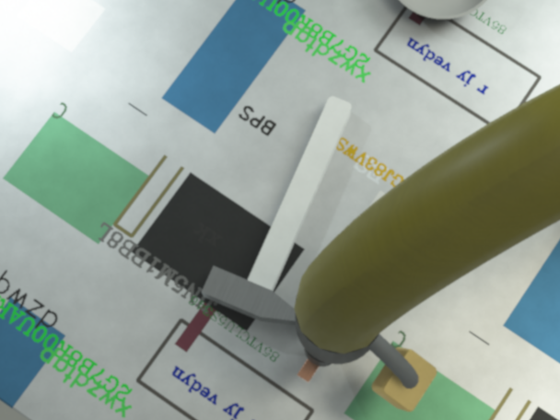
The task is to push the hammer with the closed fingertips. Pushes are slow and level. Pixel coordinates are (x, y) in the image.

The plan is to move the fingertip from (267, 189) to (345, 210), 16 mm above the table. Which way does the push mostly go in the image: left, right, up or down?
right

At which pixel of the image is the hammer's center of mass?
(255, 286)

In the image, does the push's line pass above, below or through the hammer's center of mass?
Above it

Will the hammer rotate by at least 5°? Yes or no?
Yes
